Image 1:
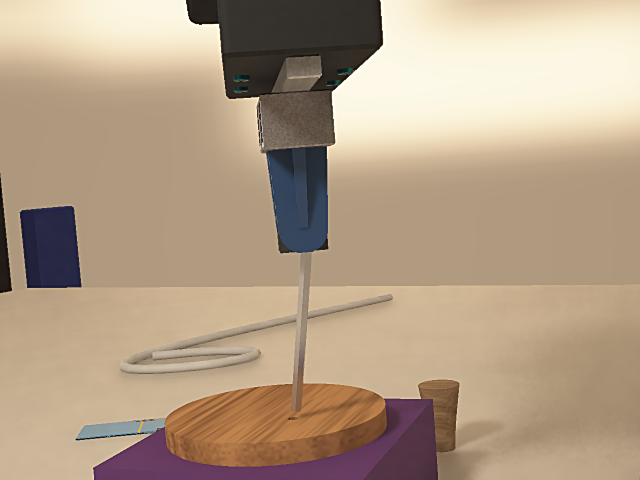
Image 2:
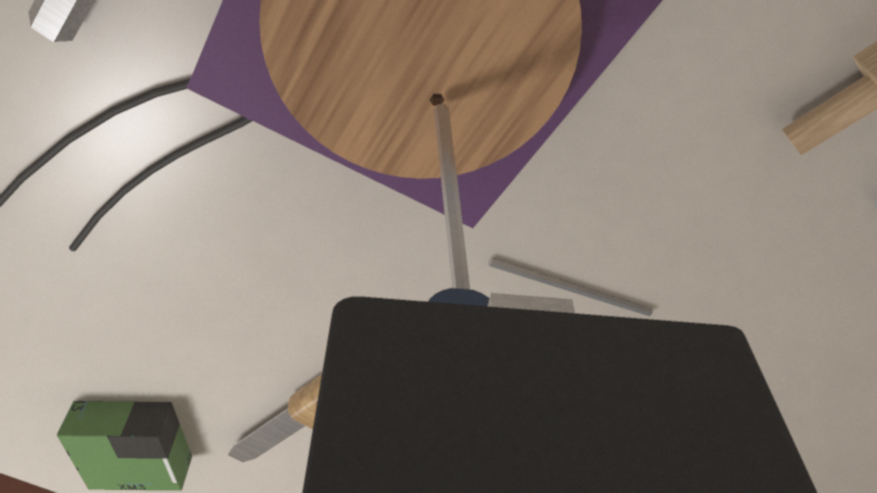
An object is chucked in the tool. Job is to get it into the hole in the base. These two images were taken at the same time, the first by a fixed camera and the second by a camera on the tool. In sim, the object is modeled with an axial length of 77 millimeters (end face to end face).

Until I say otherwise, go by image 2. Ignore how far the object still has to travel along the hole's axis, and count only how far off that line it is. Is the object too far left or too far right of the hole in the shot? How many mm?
Right, 1.1 mm
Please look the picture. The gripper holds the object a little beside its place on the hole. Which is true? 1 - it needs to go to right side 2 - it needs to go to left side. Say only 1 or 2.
2
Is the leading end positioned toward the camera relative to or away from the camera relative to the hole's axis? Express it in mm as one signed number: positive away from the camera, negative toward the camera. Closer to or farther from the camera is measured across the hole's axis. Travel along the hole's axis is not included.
0.7
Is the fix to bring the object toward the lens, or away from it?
Toward the lens, 0.7 mm.
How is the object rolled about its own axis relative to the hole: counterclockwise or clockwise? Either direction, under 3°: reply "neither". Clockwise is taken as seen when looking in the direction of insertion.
Counterclockwise
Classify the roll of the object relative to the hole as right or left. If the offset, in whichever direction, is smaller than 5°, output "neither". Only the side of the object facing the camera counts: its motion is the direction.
Left
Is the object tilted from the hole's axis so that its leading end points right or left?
Left
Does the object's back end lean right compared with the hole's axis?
Yes
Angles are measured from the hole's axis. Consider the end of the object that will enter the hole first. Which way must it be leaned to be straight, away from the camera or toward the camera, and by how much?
Away from the camera, 17°
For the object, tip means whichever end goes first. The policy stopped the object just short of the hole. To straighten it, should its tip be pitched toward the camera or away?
Its tip should be pitched away from the camera.
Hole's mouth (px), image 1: (293,418)
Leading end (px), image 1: (296,409)
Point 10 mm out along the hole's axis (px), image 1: (291,390)
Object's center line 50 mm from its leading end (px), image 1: (304,280)
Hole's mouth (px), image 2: (437,99)
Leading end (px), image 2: (441,108)
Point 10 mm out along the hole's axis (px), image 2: (437,118)
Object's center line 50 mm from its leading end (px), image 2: (459,268)
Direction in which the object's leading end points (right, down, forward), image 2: [-0.08, -0.84, 0.53]
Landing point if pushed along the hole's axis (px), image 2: (441,102)
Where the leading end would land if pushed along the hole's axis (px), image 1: (296,418)
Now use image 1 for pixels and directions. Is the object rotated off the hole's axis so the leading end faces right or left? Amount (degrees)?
Left, 7°
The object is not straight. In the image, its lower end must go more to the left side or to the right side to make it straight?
right
